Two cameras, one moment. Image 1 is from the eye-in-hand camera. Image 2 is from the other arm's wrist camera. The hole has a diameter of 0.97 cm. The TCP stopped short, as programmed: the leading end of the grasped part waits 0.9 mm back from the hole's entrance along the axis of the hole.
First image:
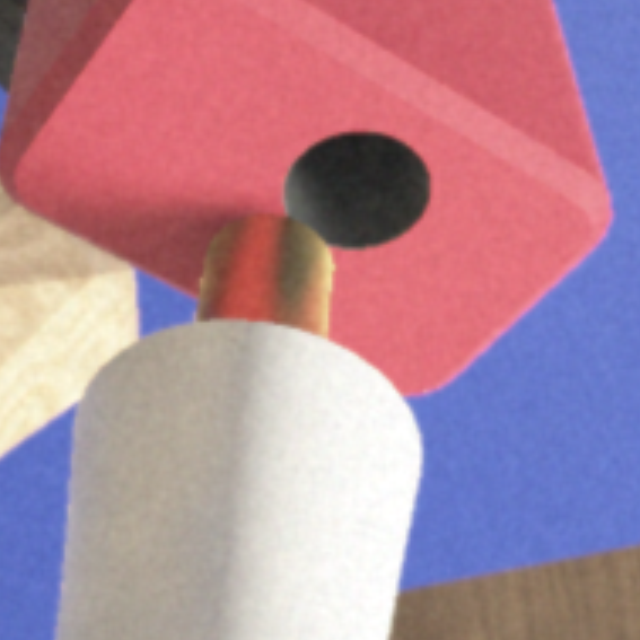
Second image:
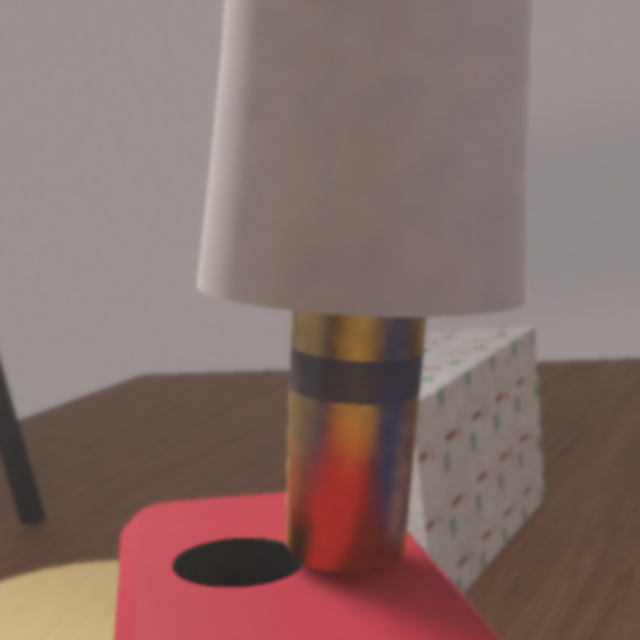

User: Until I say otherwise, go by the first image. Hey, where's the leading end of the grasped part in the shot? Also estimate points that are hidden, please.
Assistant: [269, 262]
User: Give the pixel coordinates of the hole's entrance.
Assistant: [356, 192]
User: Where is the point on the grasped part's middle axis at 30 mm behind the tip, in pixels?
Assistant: [223, 600]
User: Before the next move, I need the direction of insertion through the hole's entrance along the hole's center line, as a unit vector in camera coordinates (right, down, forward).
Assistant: [0.07, -0.66, 0.75]
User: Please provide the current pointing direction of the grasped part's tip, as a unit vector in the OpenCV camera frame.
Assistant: [0.16, -0.65, 0.74]
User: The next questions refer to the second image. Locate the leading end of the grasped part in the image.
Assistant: [345, 548]
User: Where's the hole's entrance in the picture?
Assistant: [239, 560]
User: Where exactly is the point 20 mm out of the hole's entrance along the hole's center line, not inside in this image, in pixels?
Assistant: [223, 280]
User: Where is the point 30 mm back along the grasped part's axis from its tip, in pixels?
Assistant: [372, 87]
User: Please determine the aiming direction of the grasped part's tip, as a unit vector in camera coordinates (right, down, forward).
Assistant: [-0.03, 0.92, 0.40]
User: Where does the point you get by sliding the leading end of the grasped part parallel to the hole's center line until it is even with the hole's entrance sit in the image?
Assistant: [345, 559]
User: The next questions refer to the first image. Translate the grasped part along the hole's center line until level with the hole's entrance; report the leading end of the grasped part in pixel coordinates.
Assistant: [269, 253]
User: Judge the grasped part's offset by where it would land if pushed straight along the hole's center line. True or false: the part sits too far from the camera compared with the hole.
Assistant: True
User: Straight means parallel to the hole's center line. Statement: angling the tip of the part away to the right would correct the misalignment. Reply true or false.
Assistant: false
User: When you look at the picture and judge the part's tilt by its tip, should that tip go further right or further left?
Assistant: The tip should go further left.
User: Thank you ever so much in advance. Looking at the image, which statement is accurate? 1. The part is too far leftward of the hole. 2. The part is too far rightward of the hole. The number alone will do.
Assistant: 1
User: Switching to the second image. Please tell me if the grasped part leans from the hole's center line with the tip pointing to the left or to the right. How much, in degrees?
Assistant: Left, 4°
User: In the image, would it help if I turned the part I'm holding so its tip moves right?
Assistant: Yes
